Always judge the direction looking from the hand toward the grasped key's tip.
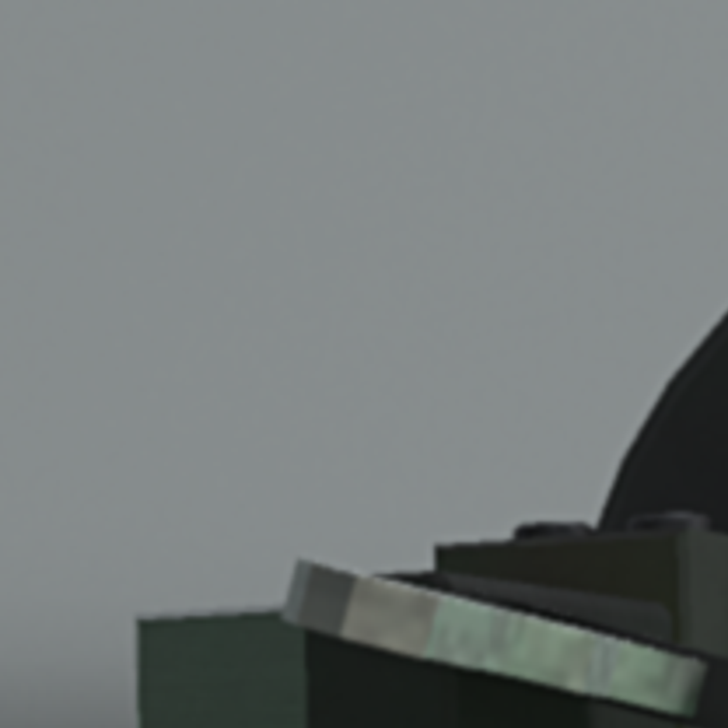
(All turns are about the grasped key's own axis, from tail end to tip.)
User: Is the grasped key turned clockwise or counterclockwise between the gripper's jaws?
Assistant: Counterclockwise

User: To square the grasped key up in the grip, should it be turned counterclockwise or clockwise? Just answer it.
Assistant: Clockwise
